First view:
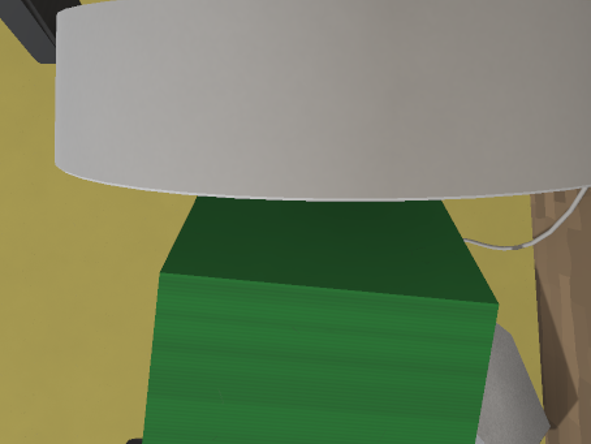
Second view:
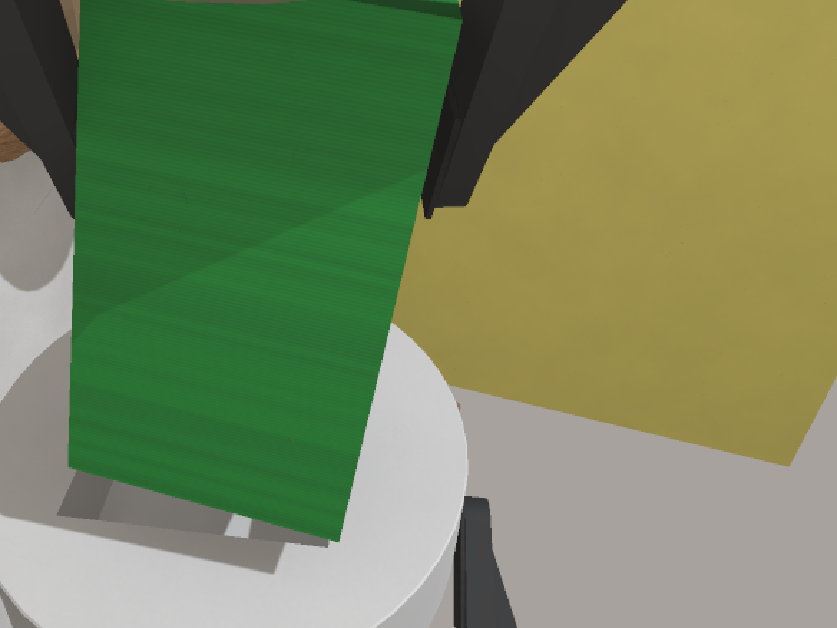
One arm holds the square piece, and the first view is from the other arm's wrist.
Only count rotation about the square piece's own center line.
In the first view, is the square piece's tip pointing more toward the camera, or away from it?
toward

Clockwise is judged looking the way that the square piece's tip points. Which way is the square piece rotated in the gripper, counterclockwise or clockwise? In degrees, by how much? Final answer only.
clockwise, 13.3 deg
